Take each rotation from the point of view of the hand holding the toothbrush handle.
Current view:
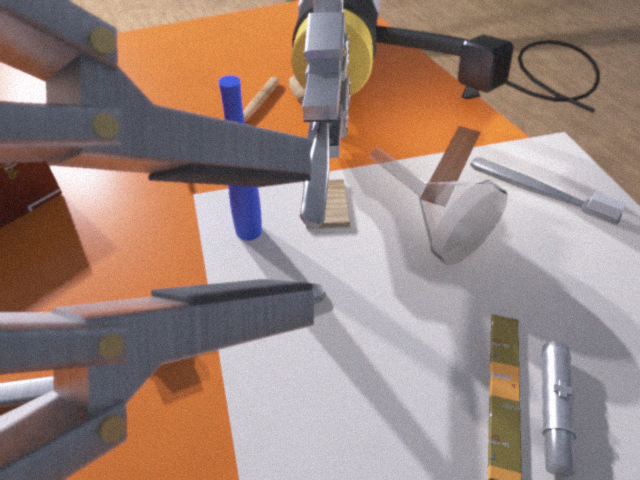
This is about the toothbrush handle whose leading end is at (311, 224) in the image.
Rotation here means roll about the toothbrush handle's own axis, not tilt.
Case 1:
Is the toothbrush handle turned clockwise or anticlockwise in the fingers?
Anticlockwise
